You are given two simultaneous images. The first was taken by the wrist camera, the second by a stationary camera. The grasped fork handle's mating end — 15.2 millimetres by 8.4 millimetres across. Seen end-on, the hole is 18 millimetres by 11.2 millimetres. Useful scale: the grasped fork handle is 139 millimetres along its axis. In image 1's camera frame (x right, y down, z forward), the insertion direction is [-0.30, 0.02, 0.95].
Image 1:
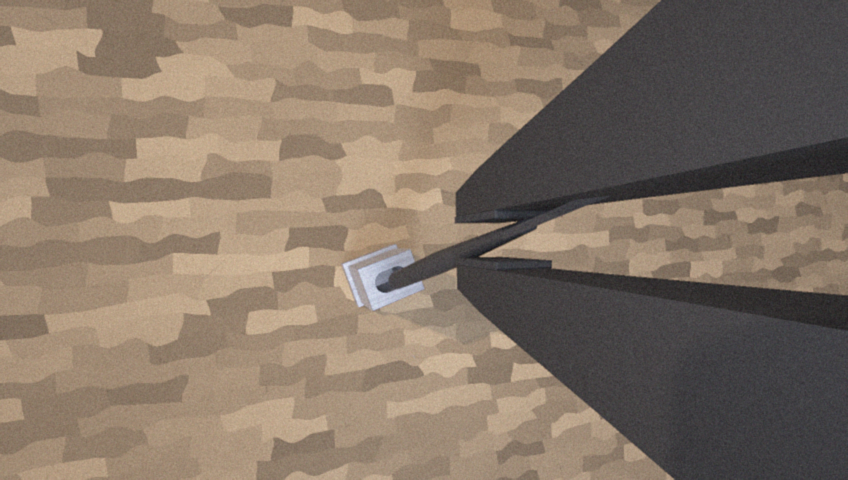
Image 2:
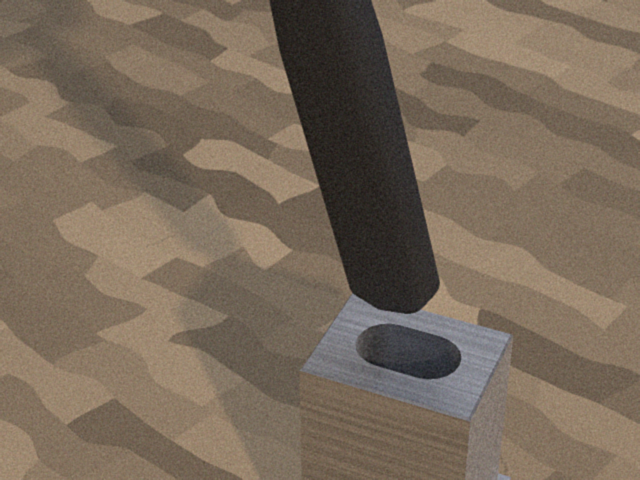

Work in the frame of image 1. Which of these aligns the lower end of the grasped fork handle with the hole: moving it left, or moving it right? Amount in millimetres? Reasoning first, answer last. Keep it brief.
Leading end at (400, 279), hole at (391, 279)
Gap along the axis ≈ 10.2 mm
Pushed straight in, it lands at (395, 277)
Its miss has a component of 3.3 px right
Scale that way ≈ 1.92 px/mm
Offset = 3.3 / 1.92 = 1.7 mm
Answer: left, 1.7 mm
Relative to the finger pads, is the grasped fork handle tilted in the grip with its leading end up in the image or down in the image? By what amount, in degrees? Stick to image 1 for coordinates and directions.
down, 13°
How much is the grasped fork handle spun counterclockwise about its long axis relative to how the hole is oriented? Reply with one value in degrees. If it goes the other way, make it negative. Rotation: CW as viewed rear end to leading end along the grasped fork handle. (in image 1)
-1
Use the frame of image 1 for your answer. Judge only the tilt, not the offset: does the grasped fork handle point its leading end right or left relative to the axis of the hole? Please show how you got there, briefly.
Leading end at (400, 279)
50 mm back along its center line: (445, 260)
If it were straight, that would be at (434, 288)
The difference has a component of 12.9 px right
At about 2.51 px/mm, that's 12.9 / 2.51 = 5.1 mm
Its rear end leans asin(5.1 / 50) = 6° that way, so its leading end points left
Answer: left
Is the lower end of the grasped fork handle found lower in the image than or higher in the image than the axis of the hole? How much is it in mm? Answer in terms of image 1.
higher, 0.9 mm
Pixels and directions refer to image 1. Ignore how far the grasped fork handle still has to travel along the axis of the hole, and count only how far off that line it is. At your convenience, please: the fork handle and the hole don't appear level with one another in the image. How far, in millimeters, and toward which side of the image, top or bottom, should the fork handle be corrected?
Toward the bottom, 0.9 mm
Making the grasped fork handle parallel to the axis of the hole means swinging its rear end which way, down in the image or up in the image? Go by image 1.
down
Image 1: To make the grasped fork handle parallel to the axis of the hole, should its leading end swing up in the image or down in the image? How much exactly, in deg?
up, 12°
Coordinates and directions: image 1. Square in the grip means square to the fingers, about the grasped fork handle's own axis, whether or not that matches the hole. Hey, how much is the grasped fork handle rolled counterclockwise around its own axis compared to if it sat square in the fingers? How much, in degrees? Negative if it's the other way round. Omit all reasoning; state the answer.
18
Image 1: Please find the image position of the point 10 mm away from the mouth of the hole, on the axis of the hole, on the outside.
(396, 281)
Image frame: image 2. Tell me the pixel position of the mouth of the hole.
(408, 350)
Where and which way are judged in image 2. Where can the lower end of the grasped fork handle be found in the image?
(398, 301)
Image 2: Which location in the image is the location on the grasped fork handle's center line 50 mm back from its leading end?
(330, 44)
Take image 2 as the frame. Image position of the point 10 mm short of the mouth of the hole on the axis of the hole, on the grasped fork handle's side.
(410, 304)
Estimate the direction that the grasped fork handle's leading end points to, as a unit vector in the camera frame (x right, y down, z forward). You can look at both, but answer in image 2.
[0.22, 0.73, 0.64]
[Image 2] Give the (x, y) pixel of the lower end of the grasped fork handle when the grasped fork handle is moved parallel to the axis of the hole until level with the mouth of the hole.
(396, 348)
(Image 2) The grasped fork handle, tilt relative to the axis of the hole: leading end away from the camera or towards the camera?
away
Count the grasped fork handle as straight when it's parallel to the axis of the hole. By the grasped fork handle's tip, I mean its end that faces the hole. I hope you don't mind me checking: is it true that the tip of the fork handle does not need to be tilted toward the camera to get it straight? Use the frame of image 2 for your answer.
No
